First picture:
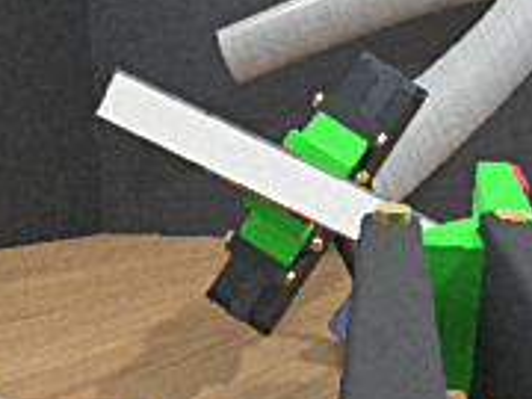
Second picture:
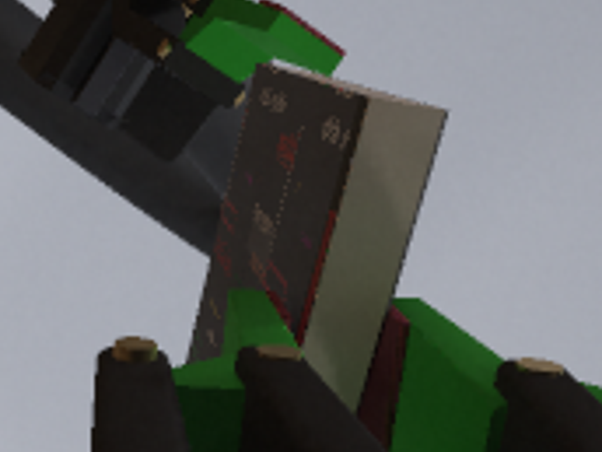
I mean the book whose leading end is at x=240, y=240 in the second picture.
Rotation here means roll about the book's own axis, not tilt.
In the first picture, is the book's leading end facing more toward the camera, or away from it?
Toward
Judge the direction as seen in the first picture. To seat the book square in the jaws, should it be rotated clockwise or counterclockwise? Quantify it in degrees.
Clockwise, 8°
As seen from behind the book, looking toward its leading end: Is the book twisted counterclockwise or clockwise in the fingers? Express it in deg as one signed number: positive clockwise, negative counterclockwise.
+8
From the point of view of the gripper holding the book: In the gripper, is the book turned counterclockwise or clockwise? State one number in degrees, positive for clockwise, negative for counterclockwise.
+8
